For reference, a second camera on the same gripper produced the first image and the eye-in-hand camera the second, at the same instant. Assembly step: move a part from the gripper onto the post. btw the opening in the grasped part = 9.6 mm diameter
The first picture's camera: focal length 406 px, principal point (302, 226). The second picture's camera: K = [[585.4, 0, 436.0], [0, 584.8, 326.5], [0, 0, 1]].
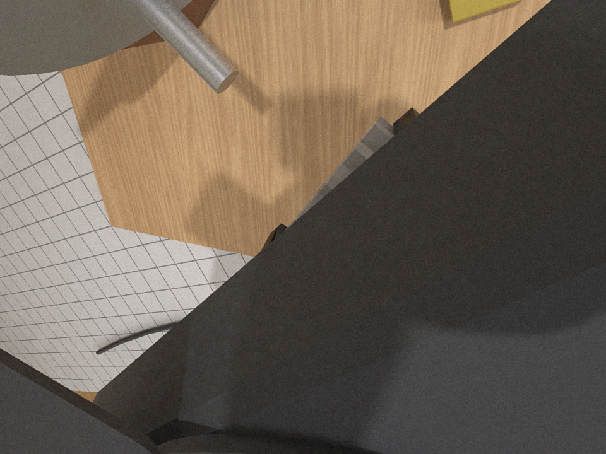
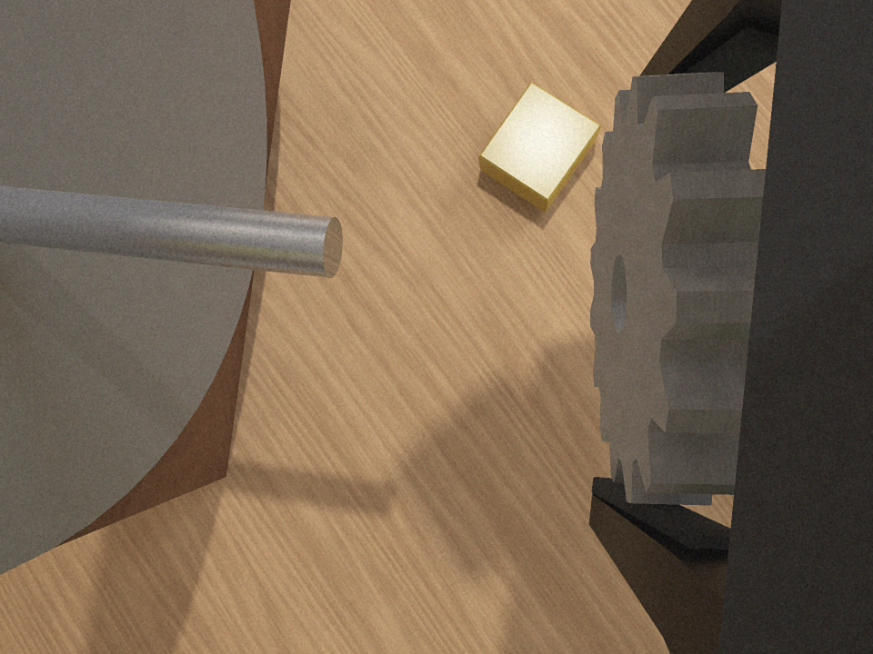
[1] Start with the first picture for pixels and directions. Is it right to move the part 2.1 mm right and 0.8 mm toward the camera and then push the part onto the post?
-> No. Tilt the part's rear end 6° left and 3° away from the camera, pivoting on its leading end. Then make that move, and push it straight on.
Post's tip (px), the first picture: (227, 82)
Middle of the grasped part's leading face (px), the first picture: (319, 189)
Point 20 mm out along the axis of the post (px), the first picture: (282, 139)
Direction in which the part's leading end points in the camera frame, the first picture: [-0.77, -0.64, -0.04]
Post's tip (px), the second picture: (333, 247)
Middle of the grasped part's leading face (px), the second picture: (618, 294)
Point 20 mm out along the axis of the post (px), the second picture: (485, 263)
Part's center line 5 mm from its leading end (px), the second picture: (661, 293)
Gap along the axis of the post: 36.6 mm
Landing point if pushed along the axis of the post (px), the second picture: (330, 264)
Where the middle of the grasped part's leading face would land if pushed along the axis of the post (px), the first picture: (222, 89)
